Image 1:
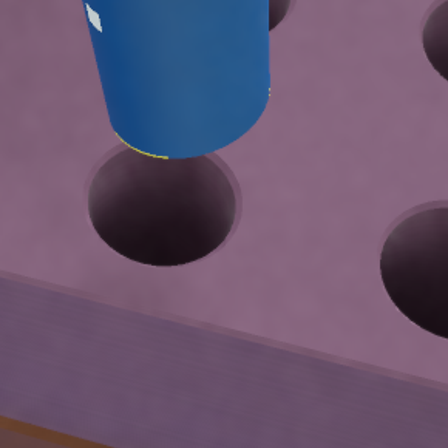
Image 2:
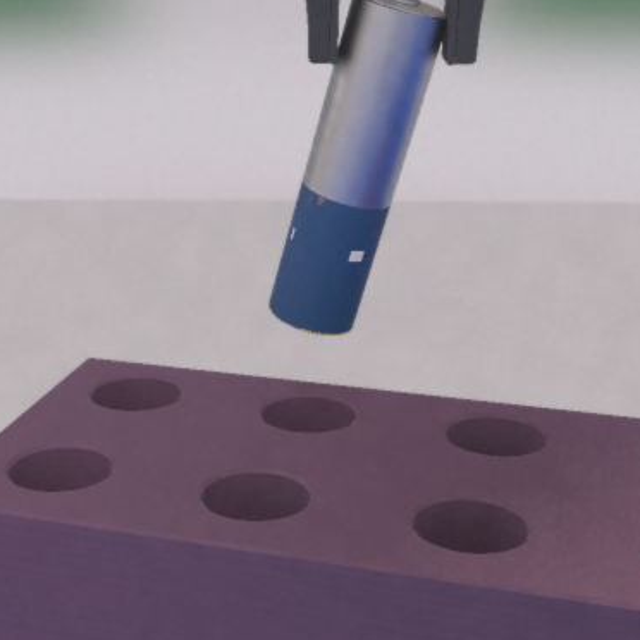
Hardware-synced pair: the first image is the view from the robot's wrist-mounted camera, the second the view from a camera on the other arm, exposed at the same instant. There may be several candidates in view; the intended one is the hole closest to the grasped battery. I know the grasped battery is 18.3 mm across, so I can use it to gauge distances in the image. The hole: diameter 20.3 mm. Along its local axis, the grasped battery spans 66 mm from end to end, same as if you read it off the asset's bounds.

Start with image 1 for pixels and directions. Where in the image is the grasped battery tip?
[187, 98]
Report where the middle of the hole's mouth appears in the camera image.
[162, 199]
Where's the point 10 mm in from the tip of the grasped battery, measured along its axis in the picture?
[178, 31]
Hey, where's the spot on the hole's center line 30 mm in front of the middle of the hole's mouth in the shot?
[200, 37]
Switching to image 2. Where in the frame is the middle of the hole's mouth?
[308, 411]
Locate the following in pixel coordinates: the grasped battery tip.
[310, 316]
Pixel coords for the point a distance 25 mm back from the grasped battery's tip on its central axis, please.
[342, 204]
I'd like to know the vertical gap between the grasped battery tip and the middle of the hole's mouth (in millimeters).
21.3
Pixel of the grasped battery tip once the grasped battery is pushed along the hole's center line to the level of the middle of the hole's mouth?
[308, 410]
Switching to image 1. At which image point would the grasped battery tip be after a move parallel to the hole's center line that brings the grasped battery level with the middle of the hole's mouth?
[162, 204]
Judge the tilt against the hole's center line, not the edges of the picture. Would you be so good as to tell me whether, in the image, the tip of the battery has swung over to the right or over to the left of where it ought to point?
It has swung 15° over to the right.
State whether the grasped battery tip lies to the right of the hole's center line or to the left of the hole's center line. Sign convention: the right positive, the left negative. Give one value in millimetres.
+0.2
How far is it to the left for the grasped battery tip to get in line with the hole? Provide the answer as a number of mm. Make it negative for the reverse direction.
+0.2
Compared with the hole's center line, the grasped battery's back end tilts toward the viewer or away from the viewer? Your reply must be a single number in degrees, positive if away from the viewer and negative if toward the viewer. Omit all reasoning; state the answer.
+1
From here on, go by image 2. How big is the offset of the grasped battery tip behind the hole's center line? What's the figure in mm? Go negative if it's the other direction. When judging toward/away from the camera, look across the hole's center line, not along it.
+0.9
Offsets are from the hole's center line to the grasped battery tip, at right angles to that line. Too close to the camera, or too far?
Too far.
